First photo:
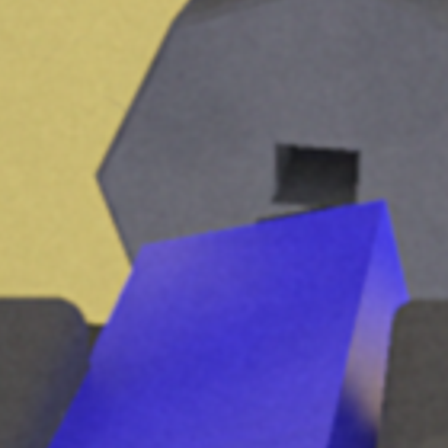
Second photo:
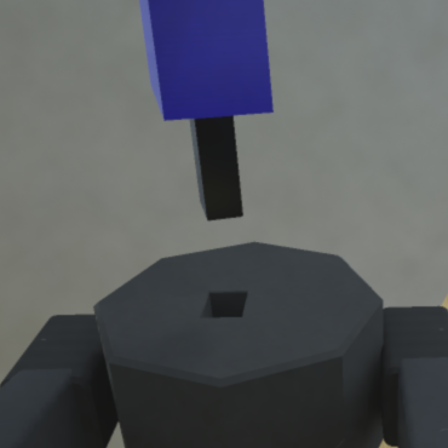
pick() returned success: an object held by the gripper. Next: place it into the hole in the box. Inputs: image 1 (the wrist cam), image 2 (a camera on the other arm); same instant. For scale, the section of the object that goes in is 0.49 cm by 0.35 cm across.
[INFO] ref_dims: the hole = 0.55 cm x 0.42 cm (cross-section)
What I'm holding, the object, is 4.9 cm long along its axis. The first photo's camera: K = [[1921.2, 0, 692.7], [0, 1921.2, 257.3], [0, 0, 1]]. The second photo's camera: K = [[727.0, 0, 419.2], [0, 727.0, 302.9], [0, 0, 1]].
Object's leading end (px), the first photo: (302, 236)
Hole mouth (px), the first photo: (315, 177)
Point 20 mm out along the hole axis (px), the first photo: (284, 275)
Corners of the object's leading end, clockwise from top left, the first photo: (256, 217), (334, 203), (347, 255), (270, 270)
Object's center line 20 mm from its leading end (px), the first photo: (265, 355)
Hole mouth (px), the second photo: (225, 303)
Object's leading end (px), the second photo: (221, 210)
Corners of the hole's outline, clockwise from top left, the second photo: (209, 291), (247, 291), (241, 316), (200, 317)
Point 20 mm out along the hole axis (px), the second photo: (202, 118)
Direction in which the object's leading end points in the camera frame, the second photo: [-0.03, 0.87, 0.49]
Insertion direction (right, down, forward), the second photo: [-0.03, 0.87, 0.49]
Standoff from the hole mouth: 10.7 mm
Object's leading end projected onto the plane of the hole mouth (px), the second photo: (232, 302)
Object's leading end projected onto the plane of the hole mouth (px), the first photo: (317, 187)

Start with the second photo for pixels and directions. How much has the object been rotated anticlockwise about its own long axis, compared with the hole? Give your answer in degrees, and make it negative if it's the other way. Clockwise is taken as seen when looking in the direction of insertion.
+17

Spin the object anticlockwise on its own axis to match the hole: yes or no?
No

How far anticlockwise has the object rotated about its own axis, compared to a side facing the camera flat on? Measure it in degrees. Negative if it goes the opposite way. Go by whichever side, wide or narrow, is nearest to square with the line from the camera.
+7

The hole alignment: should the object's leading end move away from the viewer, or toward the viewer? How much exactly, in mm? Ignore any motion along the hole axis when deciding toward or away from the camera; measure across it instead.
0.0 mm

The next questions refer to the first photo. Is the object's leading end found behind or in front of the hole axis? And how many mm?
0.7 mm behind

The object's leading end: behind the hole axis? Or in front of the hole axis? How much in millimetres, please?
0.7 mm behind
